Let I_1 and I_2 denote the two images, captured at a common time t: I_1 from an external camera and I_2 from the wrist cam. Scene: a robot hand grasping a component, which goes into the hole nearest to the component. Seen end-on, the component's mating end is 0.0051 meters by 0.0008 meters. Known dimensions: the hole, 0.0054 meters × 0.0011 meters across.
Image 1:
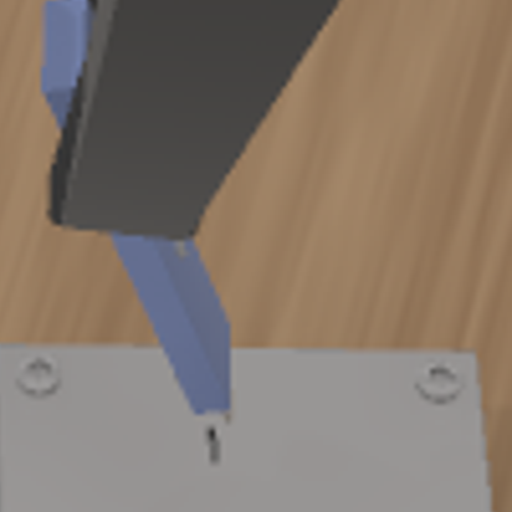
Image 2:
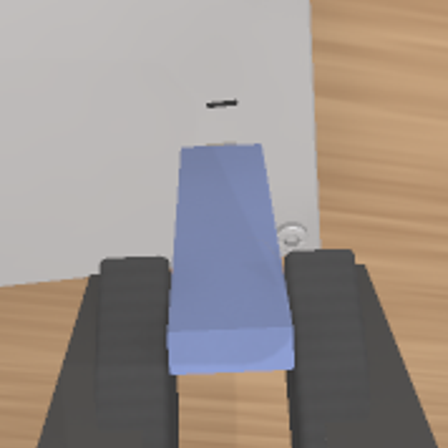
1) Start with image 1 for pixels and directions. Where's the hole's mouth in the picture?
(212, 445)

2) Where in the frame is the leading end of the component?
(229, 406)

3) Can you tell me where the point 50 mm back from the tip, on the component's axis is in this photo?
(131, 190)

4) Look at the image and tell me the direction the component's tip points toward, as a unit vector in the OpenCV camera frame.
[0.36, 0.48, 0.80]

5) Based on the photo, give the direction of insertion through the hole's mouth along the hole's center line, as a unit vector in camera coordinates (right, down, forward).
[0.02, 0.51, 0.86]

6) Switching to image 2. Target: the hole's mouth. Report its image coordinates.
(222, 104)

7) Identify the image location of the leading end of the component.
(221, 145)

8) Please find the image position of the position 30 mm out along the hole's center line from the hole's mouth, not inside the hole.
(233, 214)

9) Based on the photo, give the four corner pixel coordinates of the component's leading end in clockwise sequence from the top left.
(205, 143), (236, 142), (237, 146), (205, 148)

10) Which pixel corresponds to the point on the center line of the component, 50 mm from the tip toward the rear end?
(226, 249)

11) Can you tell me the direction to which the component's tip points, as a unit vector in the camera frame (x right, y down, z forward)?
[-0.03, -0.43, 0.90]

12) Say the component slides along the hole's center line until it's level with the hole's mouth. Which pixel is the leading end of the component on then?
(217, 108)

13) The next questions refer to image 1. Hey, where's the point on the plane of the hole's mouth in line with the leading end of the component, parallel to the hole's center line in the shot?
(218, 451)

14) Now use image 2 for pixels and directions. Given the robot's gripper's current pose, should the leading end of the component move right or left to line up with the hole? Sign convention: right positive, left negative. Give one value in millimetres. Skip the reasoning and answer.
0.9

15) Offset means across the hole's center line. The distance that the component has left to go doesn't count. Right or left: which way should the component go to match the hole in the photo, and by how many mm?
Right, 0.9 mm

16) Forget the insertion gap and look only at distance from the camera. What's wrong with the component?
Too far from the camera.

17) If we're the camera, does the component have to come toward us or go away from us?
toward us

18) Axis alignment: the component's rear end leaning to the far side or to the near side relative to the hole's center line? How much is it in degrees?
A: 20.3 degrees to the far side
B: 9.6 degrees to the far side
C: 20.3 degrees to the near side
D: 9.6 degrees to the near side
C

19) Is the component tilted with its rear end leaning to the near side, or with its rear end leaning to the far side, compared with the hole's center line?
Near side

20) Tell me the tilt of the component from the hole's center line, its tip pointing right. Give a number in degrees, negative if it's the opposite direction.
0.7

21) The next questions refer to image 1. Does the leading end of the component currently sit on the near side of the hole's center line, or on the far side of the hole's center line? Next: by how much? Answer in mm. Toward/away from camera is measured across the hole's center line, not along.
Near side, 0.7 mm

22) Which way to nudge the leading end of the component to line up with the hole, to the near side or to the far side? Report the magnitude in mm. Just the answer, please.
Far side, 0.7 mm
